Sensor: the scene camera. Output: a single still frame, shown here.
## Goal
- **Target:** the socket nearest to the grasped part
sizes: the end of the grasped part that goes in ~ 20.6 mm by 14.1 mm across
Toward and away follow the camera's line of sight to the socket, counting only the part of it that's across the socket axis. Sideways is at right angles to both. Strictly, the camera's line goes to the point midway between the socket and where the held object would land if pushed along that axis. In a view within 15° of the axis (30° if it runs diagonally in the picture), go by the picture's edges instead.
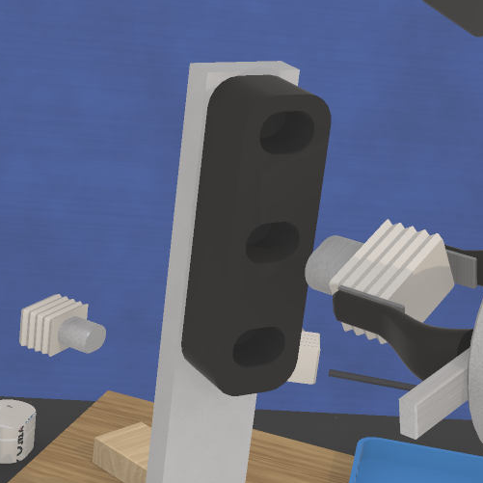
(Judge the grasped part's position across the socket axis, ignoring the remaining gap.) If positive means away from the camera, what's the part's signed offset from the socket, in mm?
+10 mm
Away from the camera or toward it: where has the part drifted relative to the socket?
Away from it
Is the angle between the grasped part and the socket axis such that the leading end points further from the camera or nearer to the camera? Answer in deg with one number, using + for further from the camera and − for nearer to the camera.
-12
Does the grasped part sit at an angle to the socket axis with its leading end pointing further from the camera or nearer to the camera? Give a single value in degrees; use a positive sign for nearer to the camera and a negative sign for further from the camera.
+12
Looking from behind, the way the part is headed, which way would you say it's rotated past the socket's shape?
Counterclockwise.
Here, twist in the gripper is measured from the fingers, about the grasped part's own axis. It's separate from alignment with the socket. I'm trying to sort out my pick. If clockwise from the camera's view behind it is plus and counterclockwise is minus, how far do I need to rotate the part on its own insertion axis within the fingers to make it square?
17°
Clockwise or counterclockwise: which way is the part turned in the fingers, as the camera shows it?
counterclockwise
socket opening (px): [272, 243]
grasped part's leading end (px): [323, 261]
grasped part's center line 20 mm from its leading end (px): [371, 276]
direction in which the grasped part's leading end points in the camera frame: [-0.73, -0.24, 0.64]
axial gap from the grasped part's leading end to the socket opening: 15 mm
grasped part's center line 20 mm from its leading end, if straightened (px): [357, 284]
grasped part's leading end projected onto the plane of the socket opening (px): [298, 245]
